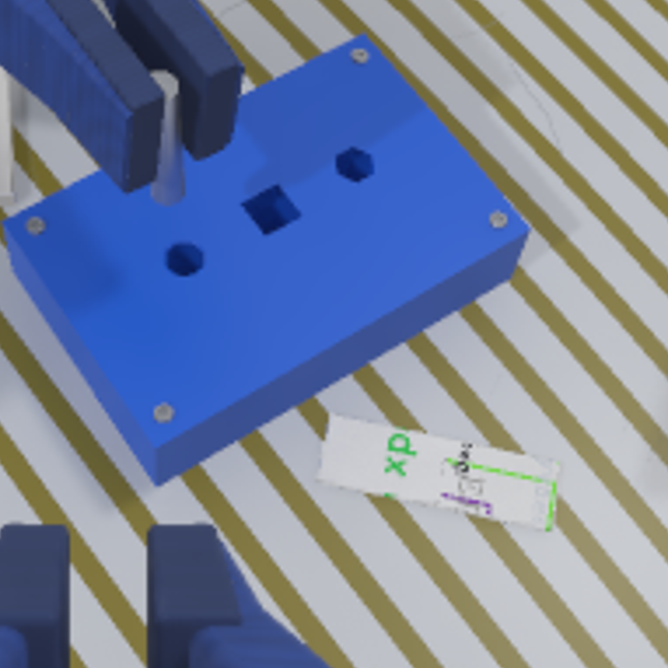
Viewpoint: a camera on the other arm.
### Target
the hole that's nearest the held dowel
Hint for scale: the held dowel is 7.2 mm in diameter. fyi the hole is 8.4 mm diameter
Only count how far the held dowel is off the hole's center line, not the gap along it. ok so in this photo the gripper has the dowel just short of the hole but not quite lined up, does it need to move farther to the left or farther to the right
farther to the right
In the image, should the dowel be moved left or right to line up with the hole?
Right
